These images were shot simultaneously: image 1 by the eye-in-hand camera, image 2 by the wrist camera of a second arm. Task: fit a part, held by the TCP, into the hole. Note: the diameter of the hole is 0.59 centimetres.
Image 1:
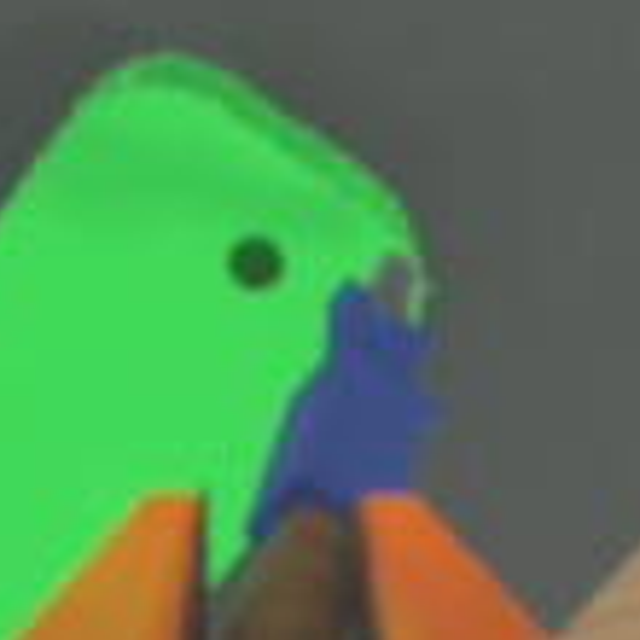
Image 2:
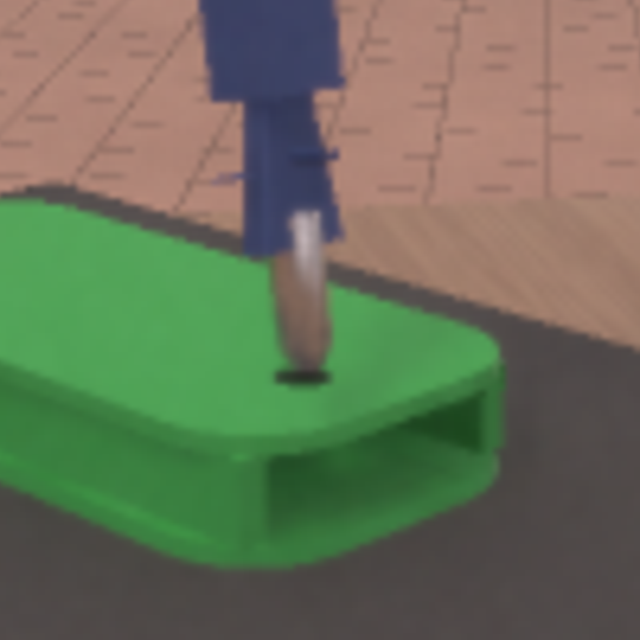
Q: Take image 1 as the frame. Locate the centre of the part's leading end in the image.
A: (396, 263)
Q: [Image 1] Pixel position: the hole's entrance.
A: (255, 263)
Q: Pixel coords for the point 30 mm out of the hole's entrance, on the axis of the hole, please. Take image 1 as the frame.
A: (237, 384)
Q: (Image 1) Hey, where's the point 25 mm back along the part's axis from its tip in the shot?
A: (356, 400)
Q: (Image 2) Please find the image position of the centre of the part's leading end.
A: (307, 368)
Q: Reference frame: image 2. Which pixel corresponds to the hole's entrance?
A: (302, 376)
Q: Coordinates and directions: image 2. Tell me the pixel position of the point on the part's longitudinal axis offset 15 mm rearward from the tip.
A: (289, 201)
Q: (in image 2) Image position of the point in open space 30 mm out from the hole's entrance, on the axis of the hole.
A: (305, 69)
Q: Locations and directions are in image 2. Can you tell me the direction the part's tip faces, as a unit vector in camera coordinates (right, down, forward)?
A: [0.11, 0.98, 0.15]
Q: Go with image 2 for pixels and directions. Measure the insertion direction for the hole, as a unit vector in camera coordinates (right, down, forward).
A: [0.00, 0.95, 0.31]
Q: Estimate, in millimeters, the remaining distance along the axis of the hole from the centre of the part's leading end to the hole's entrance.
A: 6 mm
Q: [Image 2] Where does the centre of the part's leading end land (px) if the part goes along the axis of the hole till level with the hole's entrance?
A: (306, 429)
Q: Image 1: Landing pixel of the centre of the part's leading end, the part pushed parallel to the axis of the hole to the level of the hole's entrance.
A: (395, 243)
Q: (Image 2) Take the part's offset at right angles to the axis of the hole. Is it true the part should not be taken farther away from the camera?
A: No
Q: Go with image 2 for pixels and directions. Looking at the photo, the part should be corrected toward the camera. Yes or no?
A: No
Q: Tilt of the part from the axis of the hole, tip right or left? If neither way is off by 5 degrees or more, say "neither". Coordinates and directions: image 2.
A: right
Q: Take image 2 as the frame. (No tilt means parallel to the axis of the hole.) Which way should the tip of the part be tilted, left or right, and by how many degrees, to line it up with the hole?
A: Left, 7 degrees
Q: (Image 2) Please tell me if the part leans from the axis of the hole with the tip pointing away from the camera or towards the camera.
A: towards
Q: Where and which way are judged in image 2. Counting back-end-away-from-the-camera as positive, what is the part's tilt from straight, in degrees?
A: 10 degrees
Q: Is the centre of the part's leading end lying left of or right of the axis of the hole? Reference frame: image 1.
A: right
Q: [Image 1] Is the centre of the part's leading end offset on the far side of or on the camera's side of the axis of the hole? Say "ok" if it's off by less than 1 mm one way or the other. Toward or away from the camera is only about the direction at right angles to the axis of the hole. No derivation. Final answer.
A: camera's side
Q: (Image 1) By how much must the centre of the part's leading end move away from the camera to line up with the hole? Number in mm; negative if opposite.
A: 3
